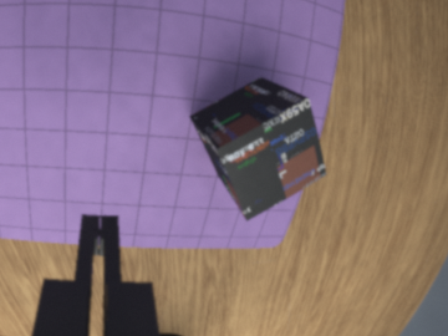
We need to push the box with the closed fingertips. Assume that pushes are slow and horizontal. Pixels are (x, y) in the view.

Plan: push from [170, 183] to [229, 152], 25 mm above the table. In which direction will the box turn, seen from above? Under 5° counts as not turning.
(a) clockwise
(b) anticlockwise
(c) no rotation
c

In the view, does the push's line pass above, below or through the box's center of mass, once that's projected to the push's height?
Through it

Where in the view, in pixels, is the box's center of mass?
[257, 143]

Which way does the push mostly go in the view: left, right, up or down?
right
